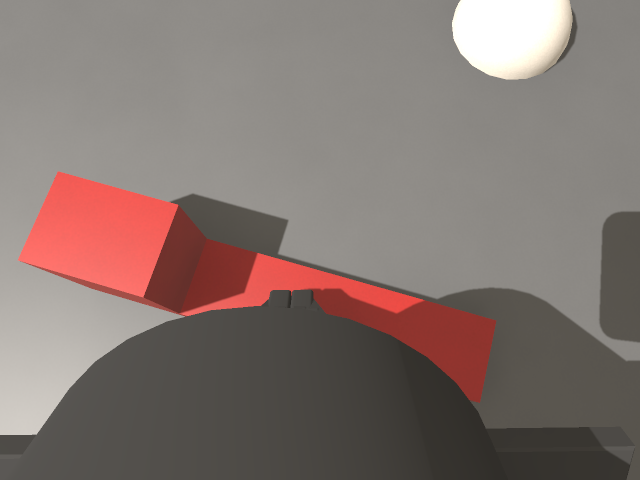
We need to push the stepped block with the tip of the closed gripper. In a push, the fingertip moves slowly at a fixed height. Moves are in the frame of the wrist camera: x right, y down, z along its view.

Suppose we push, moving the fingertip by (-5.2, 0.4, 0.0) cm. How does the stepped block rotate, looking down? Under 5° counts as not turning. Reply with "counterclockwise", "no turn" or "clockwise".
clockwise

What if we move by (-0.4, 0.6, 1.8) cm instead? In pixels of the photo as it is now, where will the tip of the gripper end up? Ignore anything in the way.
(284, 312)

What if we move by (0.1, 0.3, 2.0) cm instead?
(297, 300)

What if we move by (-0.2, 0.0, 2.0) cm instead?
(289, 293)

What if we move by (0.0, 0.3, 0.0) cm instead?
(292, 309)
